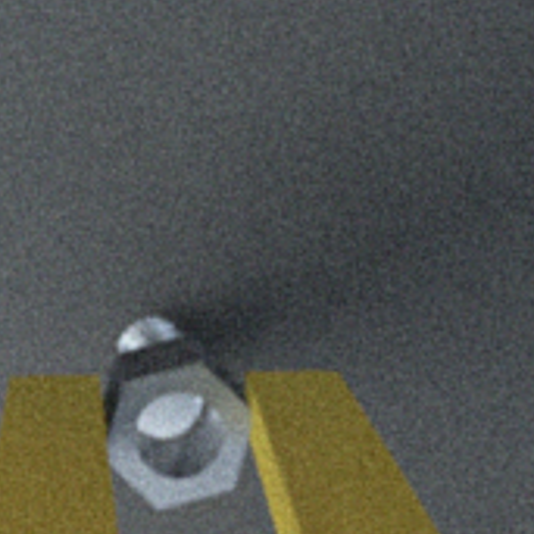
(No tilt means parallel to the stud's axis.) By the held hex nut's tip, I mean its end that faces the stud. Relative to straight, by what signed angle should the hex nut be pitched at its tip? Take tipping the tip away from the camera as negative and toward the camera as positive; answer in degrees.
-6°

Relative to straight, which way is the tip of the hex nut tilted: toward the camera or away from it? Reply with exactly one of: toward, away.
toward

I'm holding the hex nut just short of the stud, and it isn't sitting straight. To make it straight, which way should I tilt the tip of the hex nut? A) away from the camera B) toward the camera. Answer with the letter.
A

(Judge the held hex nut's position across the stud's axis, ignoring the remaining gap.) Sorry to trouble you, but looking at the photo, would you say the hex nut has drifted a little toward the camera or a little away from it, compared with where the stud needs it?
toward
